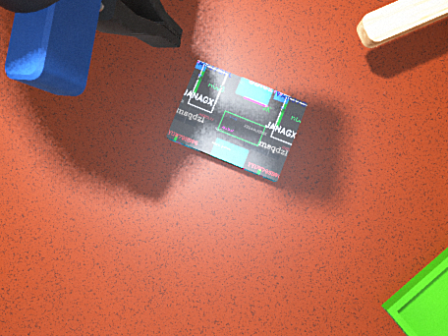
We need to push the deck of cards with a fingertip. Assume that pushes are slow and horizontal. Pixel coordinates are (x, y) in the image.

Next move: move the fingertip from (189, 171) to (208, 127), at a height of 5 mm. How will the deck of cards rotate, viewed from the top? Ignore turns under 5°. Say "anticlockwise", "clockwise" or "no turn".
clockwise
